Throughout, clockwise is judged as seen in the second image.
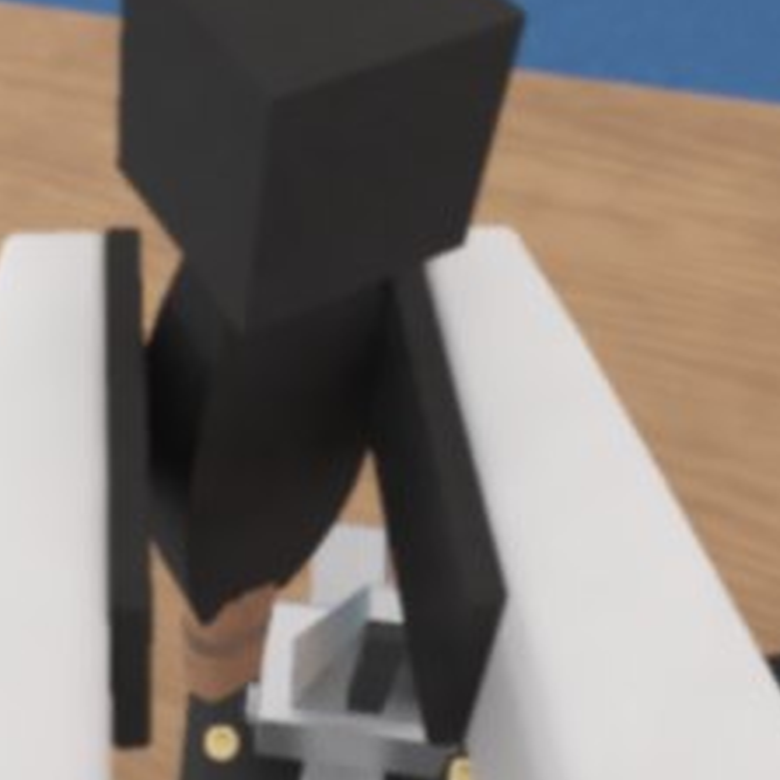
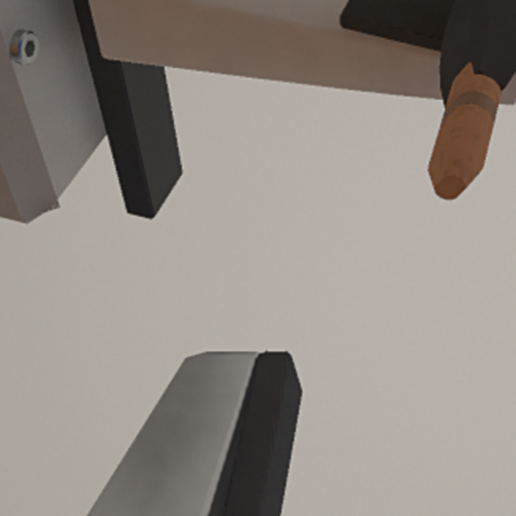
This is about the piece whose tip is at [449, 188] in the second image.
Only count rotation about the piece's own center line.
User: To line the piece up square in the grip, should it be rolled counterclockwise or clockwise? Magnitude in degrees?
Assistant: 27 degrees counterclockwise
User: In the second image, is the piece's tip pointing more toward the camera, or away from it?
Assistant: toward
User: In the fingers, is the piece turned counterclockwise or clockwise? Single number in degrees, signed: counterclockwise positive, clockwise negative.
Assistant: -27
